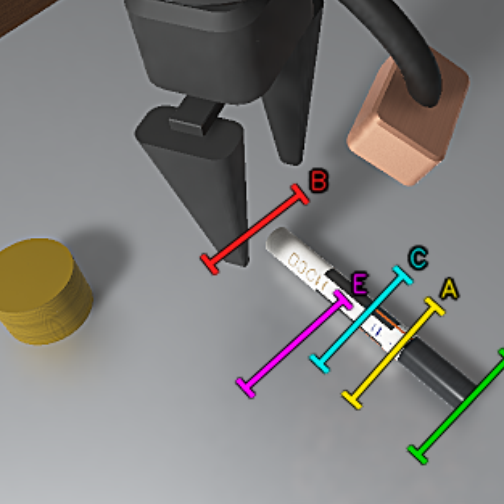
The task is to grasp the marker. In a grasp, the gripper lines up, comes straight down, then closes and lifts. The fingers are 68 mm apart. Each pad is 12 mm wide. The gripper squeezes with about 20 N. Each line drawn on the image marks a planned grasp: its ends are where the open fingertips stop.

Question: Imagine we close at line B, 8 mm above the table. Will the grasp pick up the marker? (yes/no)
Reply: no
